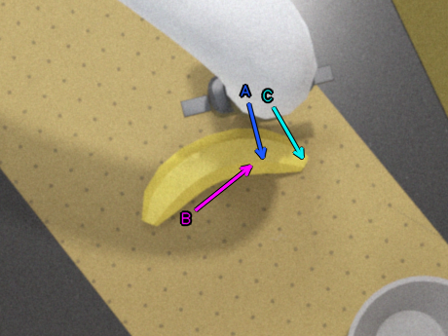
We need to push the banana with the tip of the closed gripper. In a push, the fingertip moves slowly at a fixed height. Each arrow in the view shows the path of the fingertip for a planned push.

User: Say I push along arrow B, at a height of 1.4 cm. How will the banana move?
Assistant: It slides, and turns counterclockwise by about 5° (seen from above).

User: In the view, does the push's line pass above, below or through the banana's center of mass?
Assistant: Below it

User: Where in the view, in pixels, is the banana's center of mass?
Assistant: (217, 166)

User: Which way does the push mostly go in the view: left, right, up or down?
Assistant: right

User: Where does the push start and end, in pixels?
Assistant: From (196, 209) to (250, 166)
